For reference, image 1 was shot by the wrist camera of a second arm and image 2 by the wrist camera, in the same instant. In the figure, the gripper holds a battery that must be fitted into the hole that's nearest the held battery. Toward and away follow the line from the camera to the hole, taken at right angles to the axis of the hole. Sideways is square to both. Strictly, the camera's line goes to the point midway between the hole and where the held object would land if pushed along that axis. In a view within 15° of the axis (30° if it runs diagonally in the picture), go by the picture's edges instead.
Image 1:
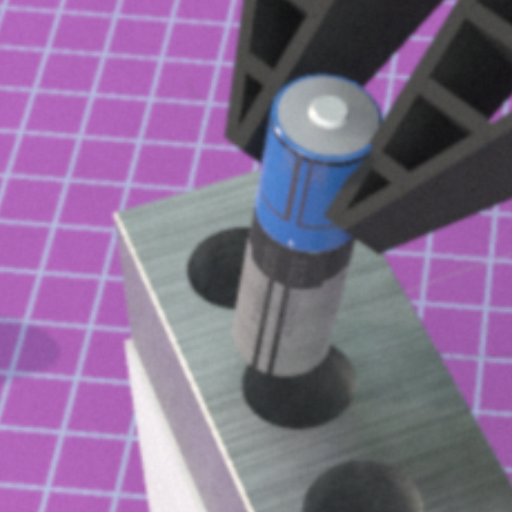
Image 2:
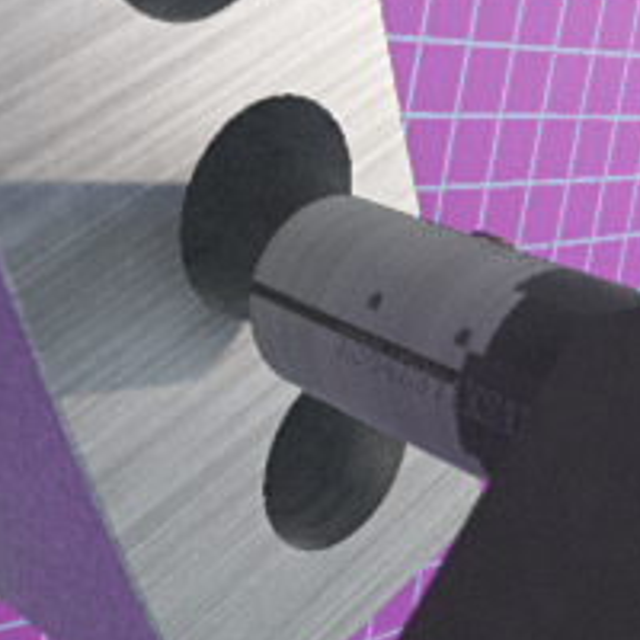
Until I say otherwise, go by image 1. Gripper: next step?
Tilt the battery's back end 9° left and 5° farther from the camera, pivoting on its leading end. Shift the battery 2.2 mm right and 5.6 mm closer to the camera. Then slide it straight in.

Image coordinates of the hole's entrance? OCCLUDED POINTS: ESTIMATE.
(299, 382)

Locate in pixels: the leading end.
(281, 336)

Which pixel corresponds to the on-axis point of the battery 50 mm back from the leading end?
(328, 115)

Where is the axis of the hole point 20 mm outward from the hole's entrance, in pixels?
(294, 293)

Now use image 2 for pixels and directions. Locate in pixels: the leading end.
(330, 292)

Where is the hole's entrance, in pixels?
(270, 208)

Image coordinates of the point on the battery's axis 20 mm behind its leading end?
(522, 372)

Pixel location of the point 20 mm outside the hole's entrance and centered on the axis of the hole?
(488, 295)

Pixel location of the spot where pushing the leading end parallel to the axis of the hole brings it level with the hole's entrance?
(291, 275)

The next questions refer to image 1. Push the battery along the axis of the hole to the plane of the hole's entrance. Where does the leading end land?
(282, 353)

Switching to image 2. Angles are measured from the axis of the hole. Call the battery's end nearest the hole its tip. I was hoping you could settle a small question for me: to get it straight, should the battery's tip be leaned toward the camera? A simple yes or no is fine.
Yes

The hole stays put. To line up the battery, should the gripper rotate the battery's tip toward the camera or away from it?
Rotate the tip 10° toward the camera.
